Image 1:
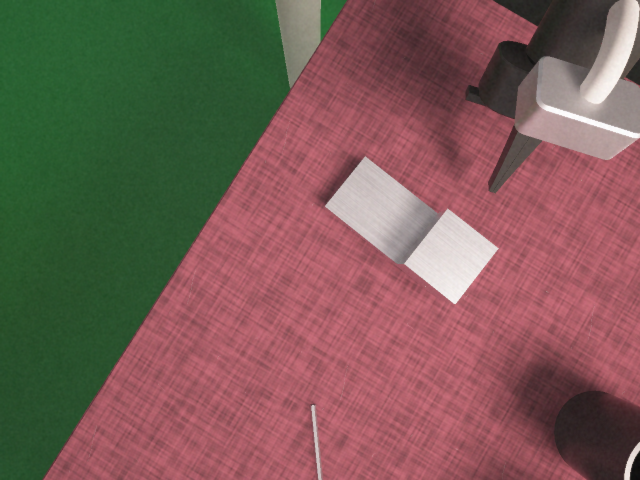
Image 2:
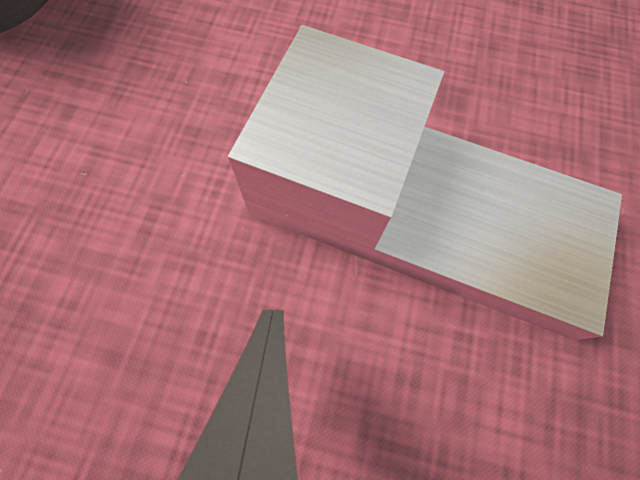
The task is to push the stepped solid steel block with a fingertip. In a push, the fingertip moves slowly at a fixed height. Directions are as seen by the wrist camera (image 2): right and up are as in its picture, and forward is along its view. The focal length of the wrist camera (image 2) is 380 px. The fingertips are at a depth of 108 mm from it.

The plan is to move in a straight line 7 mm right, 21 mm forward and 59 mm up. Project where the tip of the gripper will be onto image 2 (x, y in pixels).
(302, 140)

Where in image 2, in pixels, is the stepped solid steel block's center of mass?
(392, 177)

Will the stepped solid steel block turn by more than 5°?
Yes.

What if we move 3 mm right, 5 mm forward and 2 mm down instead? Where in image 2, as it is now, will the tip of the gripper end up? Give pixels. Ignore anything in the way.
(284, 331)

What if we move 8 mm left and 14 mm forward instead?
(253, 318)

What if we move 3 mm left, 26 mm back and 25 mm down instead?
(245, 472)

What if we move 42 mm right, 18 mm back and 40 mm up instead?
(441, 175)

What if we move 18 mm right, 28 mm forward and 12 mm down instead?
(333, 345)
